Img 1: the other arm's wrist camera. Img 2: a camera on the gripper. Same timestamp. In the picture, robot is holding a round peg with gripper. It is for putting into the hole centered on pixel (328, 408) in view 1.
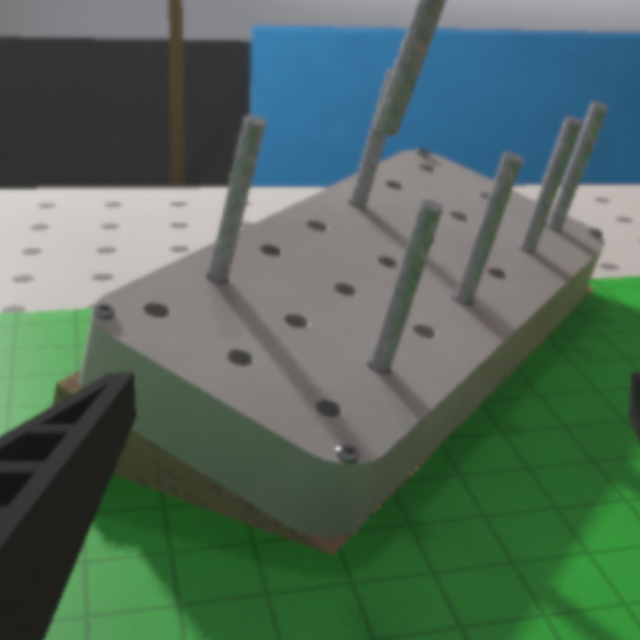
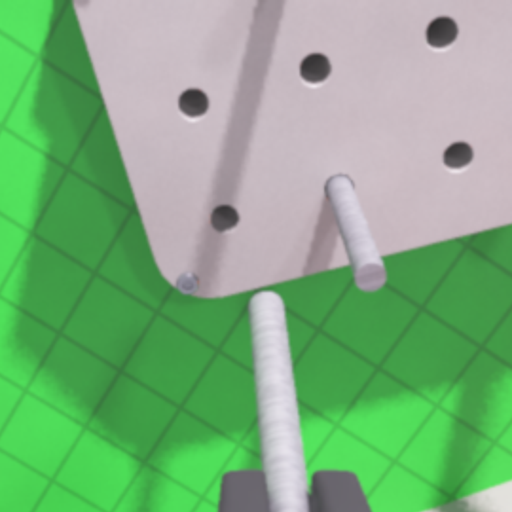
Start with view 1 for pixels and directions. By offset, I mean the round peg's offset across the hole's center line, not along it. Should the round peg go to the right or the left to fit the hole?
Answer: It should go to the right.
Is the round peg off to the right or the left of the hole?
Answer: It's off to the left.
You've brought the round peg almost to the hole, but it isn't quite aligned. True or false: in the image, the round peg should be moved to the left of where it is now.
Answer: False
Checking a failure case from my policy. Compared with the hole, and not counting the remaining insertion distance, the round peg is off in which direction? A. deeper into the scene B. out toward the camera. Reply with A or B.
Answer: A
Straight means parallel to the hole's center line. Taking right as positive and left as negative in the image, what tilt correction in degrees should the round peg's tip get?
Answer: 3°
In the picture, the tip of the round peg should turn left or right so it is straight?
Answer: right
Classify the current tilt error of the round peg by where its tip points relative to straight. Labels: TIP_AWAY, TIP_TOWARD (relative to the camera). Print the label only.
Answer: TIP_AWAY
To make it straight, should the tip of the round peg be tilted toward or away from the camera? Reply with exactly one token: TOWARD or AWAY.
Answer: TOWARD
